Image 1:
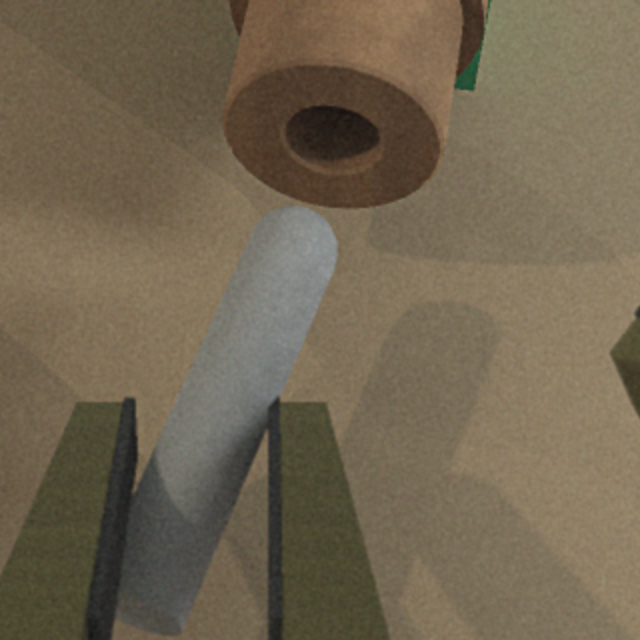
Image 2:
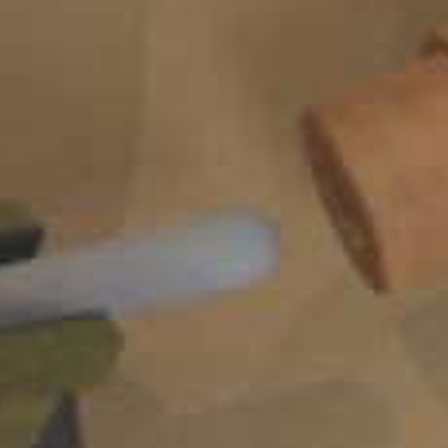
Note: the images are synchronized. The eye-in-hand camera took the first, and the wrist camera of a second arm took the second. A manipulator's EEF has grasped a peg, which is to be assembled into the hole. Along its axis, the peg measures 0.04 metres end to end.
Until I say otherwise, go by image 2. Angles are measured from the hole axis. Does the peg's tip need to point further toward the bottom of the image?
No
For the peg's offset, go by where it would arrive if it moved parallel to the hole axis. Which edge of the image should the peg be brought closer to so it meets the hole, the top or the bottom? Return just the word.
top
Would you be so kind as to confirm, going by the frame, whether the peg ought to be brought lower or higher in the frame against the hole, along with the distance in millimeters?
Higher, 1 mm
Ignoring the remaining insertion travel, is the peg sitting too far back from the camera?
Yes.
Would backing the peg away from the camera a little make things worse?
Yes
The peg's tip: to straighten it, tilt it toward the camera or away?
Away, by 7°.
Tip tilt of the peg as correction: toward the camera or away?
As correction, the tip should be tilted 7° away from the camera.
